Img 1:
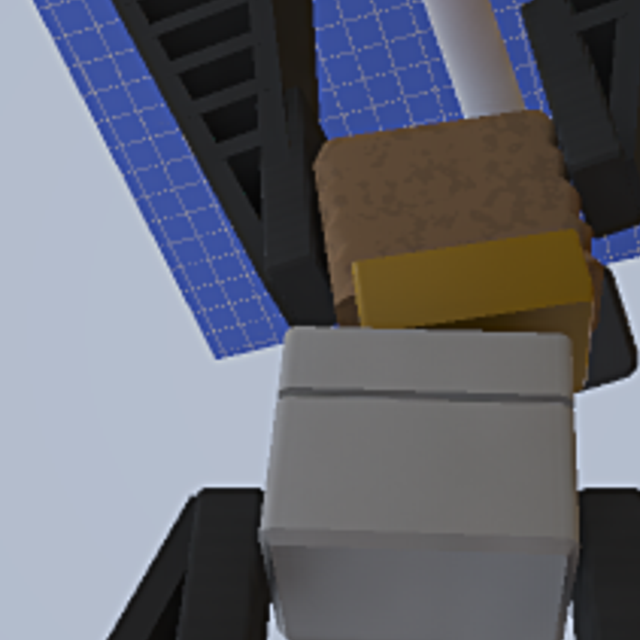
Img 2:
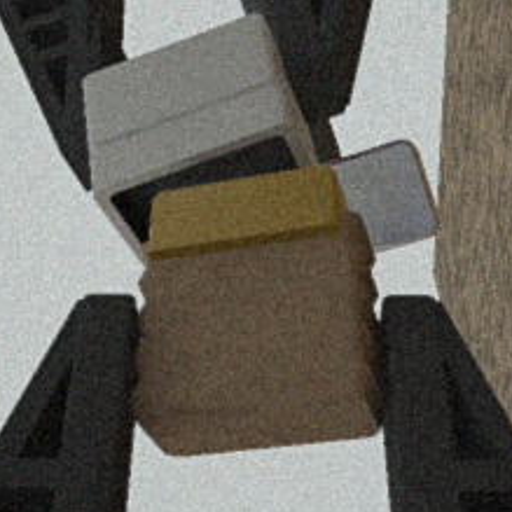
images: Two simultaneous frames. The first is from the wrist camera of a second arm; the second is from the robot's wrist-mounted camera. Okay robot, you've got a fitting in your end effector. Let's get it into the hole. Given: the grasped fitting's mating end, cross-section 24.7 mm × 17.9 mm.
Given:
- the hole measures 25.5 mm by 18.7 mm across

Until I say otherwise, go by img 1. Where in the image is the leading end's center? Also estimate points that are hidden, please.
(481, 364)
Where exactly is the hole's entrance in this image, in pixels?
(427, 394)
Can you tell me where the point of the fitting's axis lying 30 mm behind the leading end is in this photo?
(436, 164)
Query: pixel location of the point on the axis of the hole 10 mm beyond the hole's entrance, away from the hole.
(430, 320)
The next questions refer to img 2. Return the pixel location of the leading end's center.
(259, 214)
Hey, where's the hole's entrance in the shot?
(217, 204)
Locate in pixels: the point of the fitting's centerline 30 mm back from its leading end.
(258, 422)
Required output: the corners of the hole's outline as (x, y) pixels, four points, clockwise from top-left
(106, 196), (283, 132), (320, 213), (158, 268)
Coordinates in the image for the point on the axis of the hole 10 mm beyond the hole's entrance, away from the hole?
(228, 261)
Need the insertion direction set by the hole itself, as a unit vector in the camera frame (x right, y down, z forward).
[-0.17, -0.74, 0.66]
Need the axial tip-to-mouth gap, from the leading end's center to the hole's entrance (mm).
4.8 mm
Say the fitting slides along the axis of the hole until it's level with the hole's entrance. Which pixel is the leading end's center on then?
(253, 188)
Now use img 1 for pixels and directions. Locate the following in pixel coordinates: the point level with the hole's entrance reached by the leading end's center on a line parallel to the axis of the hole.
(480, 400)
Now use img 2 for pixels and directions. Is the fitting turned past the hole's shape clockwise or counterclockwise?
clockwise
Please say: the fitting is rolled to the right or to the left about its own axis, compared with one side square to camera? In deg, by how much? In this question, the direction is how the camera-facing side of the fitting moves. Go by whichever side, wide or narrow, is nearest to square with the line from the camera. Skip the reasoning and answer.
Left, 16 degrees
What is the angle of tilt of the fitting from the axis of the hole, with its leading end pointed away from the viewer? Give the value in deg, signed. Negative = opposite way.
-4
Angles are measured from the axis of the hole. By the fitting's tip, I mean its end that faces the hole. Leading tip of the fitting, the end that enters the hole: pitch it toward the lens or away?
Away
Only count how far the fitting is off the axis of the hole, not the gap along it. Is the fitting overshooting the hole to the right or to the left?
right
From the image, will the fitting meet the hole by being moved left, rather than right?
Yes
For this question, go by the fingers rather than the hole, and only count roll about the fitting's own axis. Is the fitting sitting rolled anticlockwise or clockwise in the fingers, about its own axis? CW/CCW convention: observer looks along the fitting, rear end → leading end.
Anticlockwise
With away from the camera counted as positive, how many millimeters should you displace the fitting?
1.8 mm
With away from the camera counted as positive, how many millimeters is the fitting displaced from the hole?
-1.8 mm
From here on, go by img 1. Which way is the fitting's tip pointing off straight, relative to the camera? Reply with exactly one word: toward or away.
away
